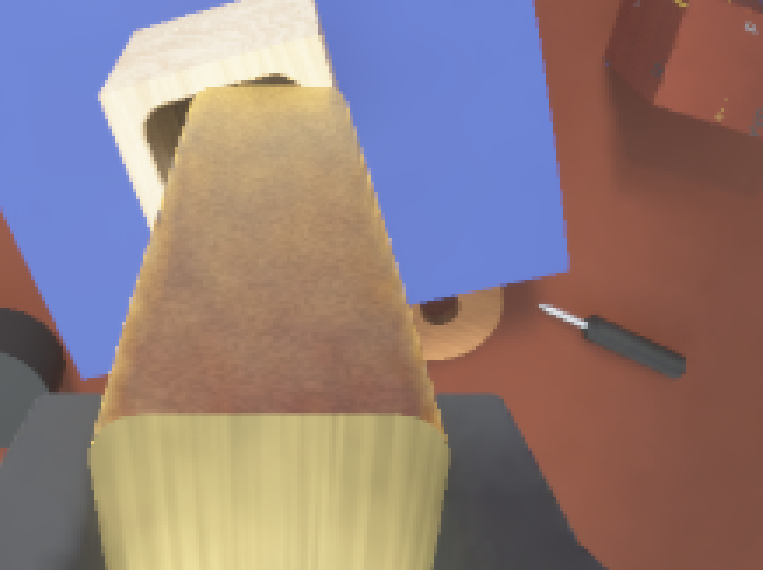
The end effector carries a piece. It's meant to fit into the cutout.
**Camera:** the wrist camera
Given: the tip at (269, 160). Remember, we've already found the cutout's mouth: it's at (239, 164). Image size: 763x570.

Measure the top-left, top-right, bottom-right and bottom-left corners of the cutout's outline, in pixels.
(136, 114), (297, 69), (337, 215), (187, 252)
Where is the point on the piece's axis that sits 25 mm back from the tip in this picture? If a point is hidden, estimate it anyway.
(269, 212)
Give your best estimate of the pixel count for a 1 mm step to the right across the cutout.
5.6
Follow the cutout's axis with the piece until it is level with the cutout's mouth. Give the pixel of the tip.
(269, 157)
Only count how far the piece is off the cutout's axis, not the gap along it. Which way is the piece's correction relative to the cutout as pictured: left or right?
Left
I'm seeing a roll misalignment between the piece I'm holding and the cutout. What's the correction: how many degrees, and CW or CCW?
16° CCW
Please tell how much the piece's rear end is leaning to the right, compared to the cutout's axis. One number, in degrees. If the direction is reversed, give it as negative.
0
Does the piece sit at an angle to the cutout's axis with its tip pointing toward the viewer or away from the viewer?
Away
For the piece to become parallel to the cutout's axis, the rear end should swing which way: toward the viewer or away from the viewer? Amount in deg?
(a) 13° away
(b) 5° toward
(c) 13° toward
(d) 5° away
d
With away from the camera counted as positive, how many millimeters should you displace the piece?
1.7 mm
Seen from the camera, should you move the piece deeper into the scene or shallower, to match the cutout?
Deeper
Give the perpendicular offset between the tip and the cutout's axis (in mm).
5.5
